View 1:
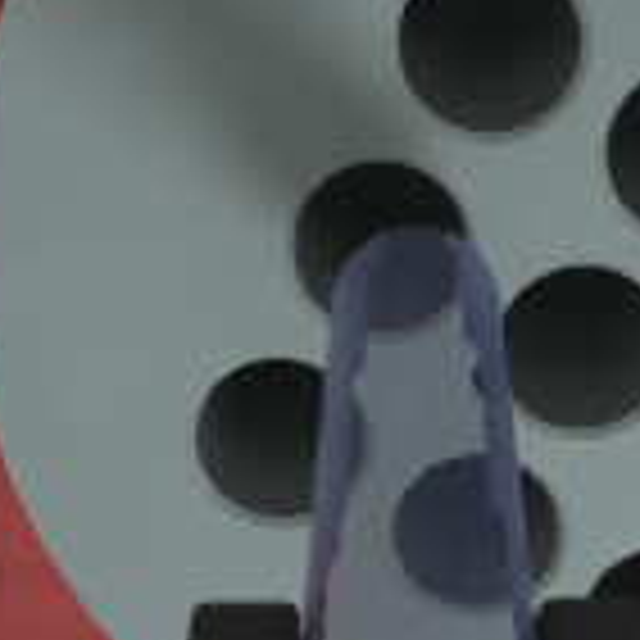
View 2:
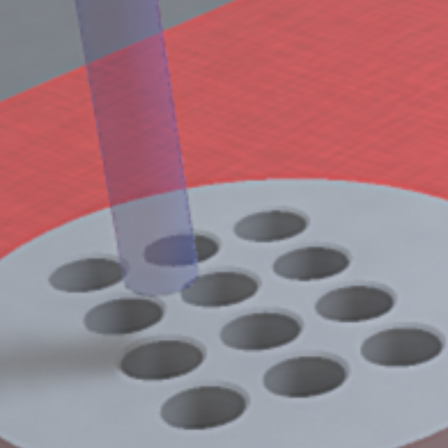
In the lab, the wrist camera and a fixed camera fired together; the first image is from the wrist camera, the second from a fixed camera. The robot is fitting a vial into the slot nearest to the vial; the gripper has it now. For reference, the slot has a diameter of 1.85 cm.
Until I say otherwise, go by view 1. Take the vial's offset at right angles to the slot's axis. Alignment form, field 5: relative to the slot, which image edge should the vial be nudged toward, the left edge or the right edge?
Left edge
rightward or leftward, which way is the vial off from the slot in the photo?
rightward
